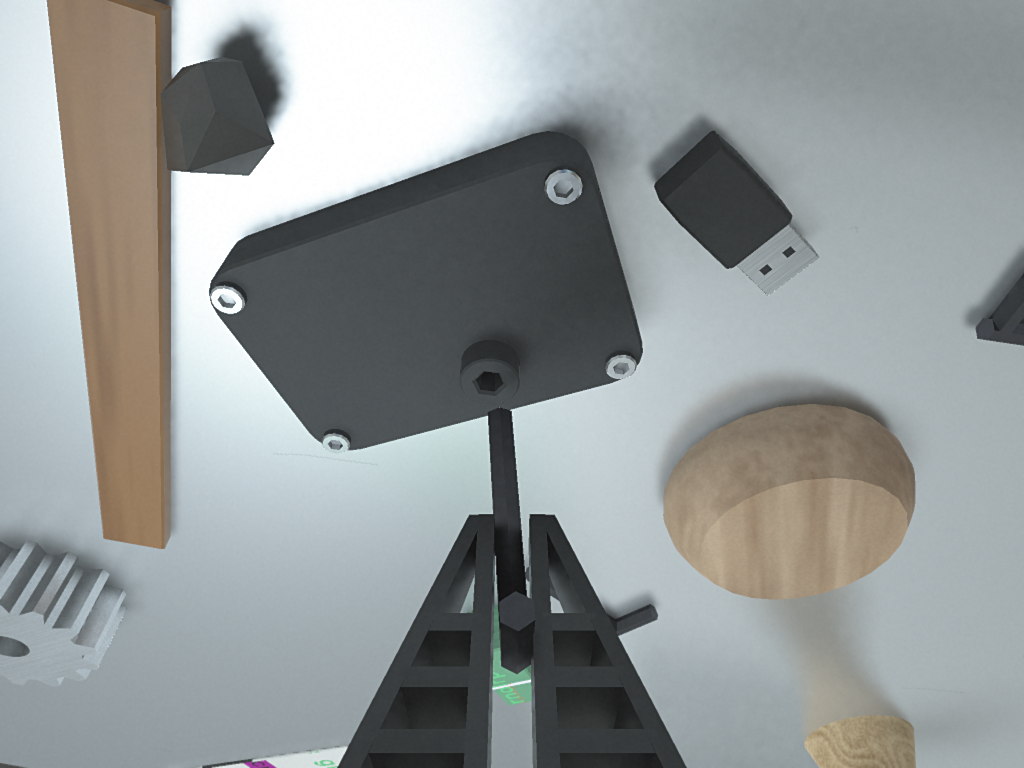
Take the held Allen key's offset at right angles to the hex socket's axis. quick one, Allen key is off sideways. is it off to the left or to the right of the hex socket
to the right
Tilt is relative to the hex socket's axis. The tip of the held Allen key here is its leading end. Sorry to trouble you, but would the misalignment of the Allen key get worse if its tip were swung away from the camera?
No
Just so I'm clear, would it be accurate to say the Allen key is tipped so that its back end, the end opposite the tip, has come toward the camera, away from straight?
No
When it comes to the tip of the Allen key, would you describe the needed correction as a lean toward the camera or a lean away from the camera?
Away
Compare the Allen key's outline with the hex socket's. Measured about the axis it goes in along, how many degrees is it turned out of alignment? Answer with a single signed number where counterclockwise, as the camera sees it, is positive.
-20 degrees
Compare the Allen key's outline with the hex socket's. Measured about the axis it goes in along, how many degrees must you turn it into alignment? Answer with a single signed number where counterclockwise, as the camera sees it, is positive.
+20 degrees
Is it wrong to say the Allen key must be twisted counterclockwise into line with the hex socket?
No
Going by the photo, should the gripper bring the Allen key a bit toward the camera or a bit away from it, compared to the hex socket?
A bit toward the camera, 1.0 mm.
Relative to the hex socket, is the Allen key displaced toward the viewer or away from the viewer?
Away from the viewer
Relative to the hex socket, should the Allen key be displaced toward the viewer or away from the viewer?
Toward the viewer
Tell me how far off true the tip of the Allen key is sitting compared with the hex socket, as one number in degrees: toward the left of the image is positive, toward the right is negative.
4°
